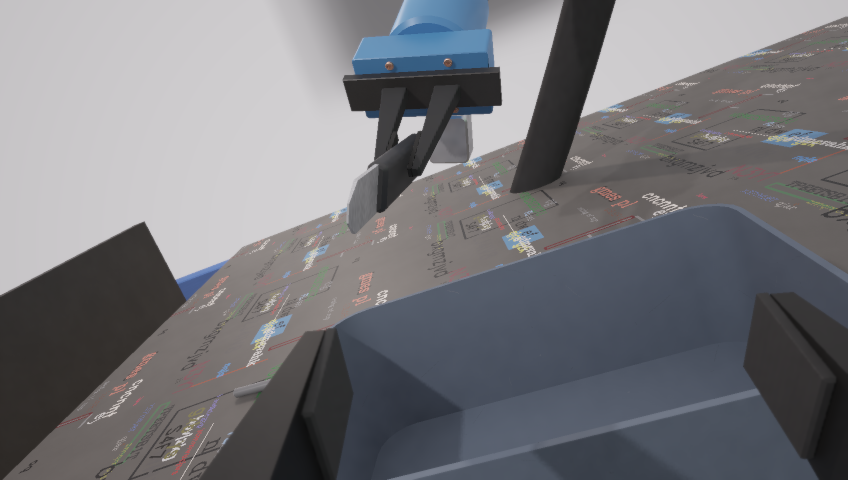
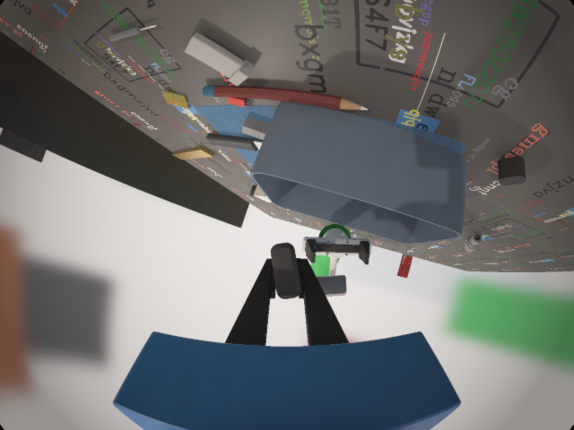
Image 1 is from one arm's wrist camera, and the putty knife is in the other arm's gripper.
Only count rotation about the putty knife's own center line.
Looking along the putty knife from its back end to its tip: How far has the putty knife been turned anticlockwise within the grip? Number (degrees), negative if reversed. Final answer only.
8.5
